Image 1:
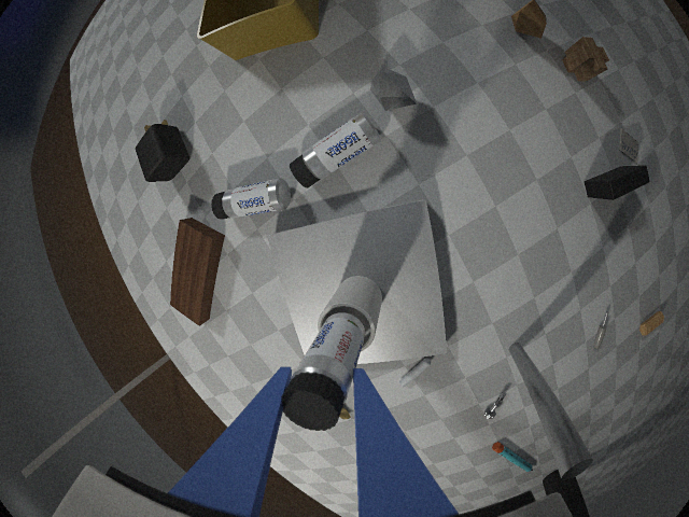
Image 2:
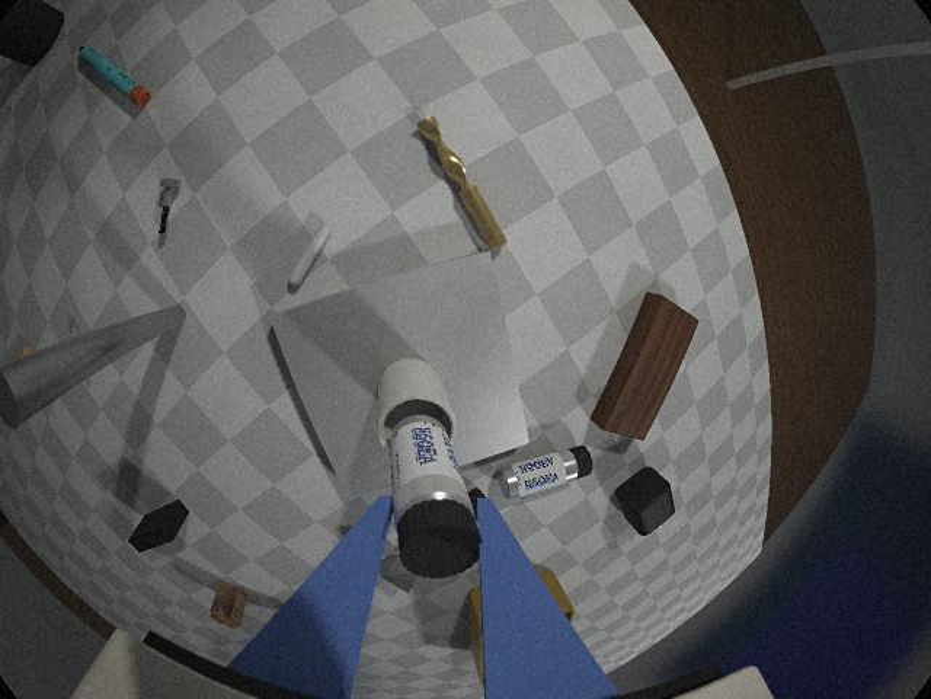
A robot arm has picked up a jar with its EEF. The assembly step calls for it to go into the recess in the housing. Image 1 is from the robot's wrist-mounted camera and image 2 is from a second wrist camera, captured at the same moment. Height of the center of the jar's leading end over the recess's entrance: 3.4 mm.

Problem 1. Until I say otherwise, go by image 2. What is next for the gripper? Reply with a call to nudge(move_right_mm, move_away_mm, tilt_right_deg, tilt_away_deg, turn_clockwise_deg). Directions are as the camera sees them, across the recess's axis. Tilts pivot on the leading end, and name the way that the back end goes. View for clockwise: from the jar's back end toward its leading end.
nudge(0.2, -1.7, 0, 0, 0)

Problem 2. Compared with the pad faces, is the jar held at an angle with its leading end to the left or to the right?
left

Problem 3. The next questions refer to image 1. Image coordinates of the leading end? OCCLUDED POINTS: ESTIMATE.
(344, 330)

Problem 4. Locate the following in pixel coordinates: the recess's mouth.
(345, 329)

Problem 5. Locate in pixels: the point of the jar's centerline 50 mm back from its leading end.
(321, 381)

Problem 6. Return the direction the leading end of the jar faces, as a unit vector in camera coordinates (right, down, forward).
[0.21, -0.25, 0.95]

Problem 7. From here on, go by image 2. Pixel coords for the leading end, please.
(418, 438)

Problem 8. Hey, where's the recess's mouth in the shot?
(417, 431)

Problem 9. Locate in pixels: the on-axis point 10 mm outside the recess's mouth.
(419, 442)

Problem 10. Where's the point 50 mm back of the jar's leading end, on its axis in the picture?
(432, 510)

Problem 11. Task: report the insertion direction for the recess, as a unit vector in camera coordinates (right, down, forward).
[-0.21, -0.28, 0.94]

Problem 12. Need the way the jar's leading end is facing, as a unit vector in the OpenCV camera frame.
[-0.21, -0.28, 0.94]

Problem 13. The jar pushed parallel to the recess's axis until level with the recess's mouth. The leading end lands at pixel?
(417, 435)

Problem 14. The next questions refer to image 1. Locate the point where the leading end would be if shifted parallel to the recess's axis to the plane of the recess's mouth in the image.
(345, 327)

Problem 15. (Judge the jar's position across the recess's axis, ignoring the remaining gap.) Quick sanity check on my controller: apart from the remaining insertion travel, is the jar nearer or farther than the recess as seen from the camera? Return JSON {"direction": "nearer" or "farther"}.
{"direction": "nearer"}

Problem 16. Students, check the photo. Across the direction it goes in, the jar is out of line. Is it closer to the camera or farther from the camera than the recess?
Closer
